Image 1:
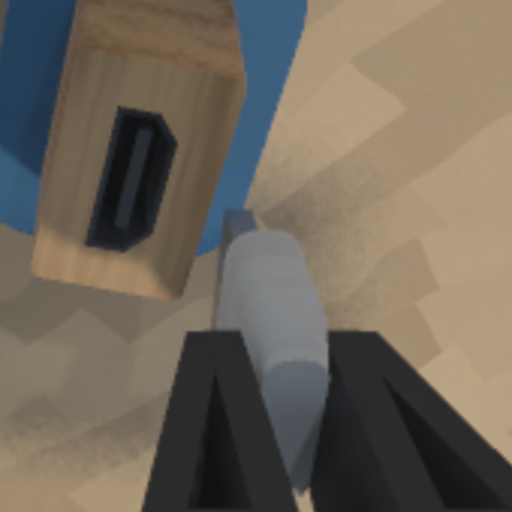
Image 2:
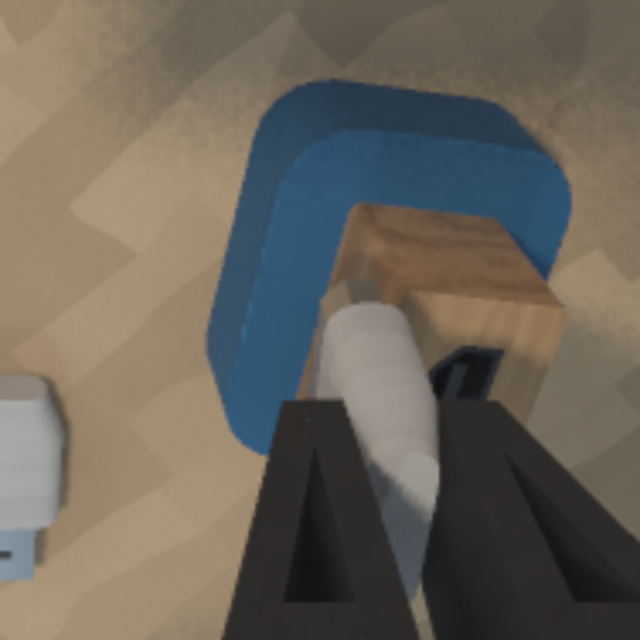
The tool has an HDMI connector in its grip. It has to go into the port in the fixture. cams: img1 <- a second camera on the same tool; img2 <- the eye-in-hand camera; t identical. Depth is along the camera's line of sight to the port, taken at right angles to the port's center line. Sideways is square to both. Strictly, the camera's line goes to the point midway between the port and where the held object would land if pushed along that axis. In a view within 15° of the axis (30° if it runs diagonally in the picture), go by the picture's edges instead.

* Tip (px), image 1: (238,268)
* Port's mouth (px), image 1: (132,184)
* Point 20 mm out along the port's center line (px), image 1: (132,302)
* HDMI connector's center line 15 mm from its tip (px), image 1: (263,353)
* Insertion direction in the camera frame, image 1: [0.08, -0.64, 0.77]
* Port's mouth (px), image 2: (445,418)
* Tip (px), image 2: (339,344)
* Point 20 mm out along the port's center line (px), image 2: (515,547)
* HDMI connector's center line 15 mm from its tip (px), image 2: (366,442)
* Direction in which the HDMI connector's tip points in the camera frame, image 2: [0.00, -0.61, 0.80]
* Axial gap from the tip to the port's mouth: 0.5 mm
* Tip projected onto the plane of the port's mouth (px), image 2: (338,341)
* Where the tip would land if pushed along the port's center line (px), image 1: (238,265)

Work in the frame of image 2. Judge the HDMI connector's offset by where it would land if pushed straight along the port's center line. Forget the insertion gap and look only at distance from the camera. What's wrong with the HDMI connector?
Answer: Too close to the camera.

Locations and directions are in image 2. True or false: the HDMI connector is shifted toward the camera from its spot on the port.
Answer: True

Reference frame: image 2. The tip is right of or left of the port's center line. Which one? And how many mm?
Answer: 5.6 mm left

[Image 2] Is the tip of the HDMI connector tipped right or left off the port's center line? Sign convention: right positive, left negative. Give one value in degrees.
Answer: 5

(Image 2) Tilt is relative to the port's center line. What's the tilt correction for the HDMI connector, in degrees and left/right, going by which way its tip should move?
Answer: 5° left

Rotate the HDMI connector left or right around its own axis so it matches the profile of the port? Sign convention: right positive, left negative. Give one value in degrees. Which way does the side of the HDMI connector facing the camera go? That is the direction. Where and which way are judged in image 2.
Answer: 9

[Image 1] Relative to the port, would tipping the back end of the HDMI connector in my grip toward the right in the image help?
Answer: No

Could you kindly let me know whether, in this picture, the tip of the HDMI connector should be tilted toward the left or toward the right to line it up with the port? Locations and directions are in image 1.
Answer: The tip should be tilted toward the right.
